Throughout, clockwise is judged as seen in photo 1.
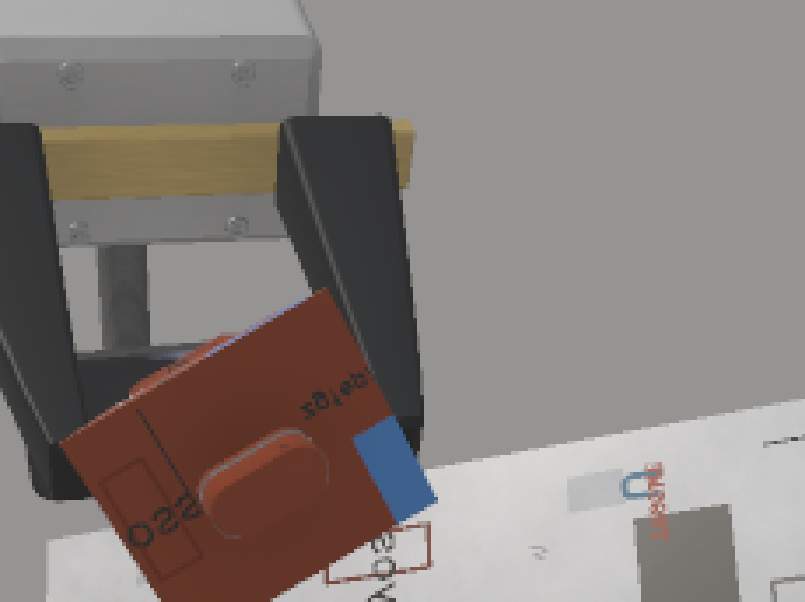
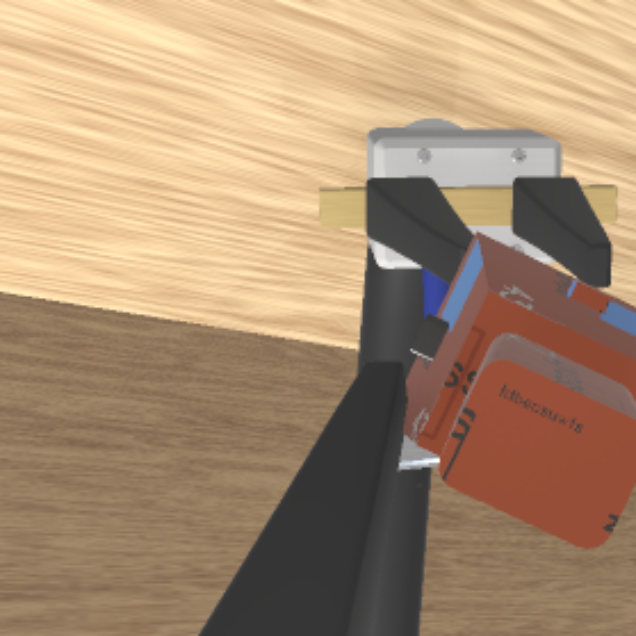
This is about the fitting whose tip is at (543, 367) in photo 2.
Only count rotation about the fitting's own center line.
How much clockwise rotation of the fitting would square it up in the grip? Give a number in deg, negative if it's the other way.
27
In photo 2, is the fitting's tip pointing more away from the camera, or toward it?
away
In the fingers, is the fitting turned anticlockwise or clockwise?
anticlockwise
